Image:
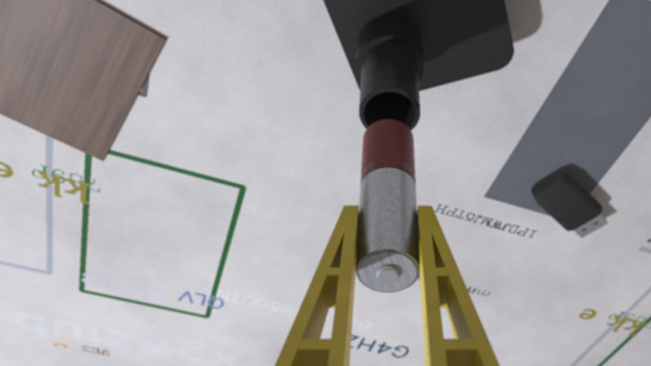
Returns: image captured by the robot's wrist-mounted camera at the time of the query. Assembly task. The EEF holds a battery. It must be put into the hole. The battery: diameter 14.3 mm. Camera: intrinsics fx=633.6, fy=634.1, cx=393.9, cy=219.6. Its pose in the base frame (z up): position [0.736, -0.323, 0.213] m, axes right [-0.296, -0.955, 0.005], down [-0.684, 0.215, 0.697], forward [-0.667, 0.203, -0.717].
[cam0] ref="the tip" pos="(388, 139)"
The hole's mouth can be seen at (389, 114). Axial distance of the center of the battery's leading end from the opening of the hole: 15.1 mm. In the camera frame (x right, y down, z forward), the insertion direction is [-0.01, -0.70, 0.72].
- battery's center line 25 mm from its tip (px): (388, 198)
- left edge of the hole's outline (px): (363, 113)
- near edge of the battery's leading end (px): (388, 118)
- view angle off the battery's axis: 36°
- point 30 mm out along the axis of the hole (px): (389, 179)
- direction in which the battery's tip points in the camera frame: [0.00, -0.68, 0.73]
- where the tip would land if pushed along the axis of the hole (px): (388, 109)
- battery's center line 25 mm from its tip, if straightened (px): (388, 200)
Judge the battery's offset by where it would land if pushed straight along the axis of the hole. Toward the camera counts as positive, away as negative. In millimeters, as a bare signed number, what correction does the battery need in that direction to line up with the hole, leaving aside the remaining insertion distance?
-1.8
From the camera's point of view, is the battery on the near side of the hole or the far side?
The near side.
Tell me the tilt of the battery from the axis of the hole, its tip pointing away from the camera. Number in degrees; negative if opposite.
+1
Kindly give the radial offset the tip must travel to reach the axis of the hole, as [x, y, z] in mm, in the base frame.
[-1.8, 0.2, 0.0]
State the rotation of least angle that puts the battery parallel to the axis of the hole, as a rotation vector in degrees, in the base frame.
[0, -1, 0]
